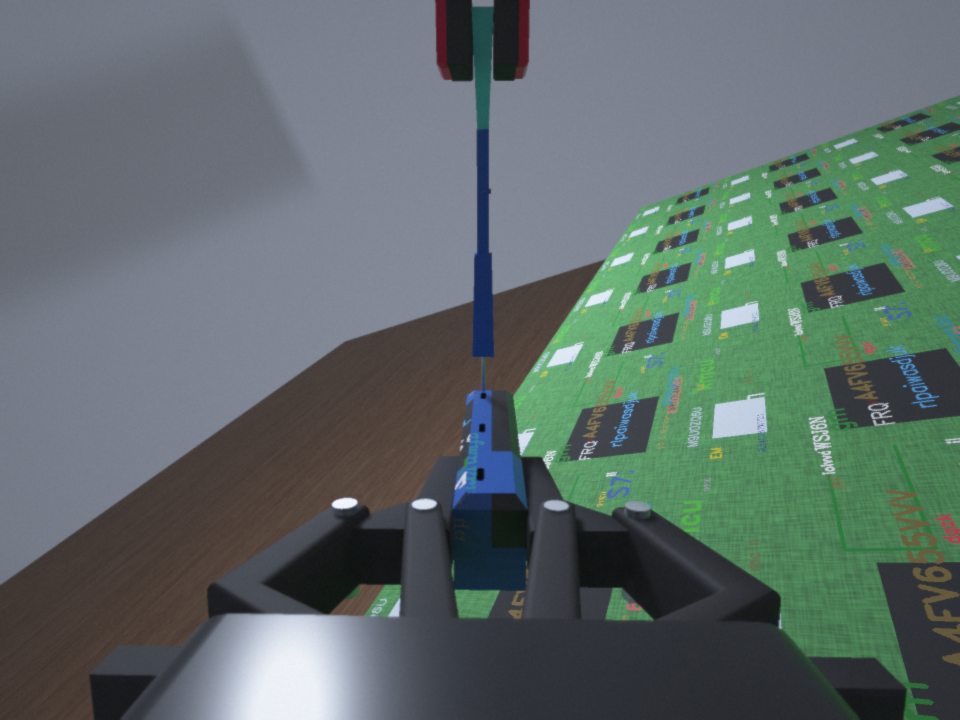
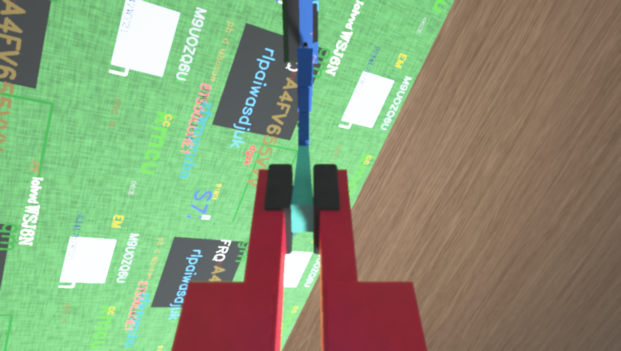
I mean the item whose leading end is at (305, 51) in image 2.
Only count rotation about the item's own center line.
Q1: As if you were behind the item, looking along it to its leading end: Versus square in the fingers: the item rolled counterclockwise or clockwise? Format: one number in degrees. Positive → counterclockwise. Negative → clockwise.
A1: 0.0
